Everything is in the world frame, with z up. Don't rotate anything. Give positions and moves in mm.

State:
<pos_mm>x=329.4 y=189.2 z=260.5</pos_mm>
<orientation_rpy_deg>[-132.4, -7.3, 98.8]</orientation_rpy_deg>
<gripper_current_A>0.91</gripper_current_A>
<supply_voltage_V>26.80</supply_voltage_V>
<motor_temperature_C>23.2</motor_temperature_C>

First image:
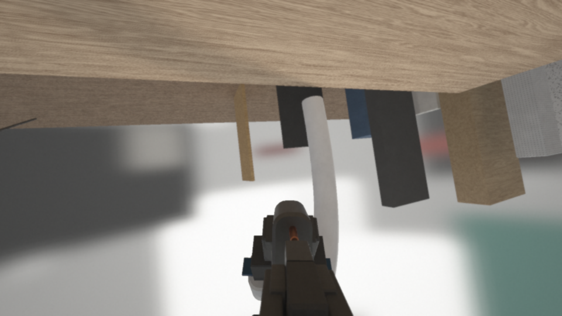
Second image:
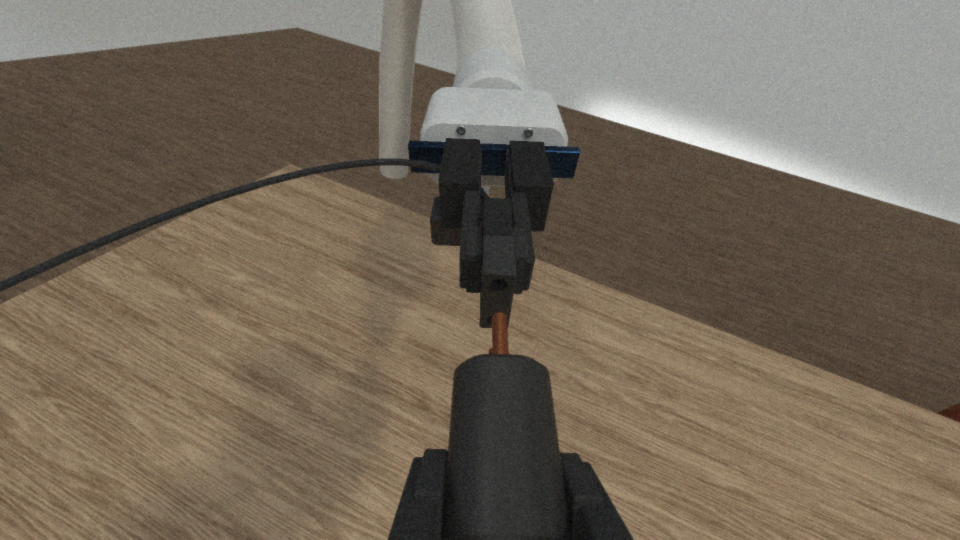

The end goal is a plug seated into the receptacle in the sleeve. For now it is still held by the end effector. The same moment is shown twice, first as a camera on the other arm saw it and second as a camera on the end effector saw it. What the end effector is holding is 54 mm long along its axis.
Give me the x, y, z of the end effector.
x=329.4 y=189.2 z=260.5

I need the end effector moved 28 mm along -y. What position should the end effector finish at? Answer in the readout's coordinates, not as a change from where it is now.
x=329.4 y=161.2 z=260.5
